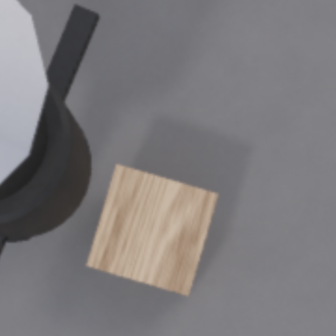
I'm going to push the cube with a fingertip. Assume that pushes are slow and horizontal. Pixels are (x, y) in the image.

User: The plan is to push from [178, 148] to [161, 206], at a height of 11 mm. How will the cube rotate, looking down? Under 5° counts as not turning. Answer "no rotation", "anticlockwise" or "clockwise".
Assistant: no rotation
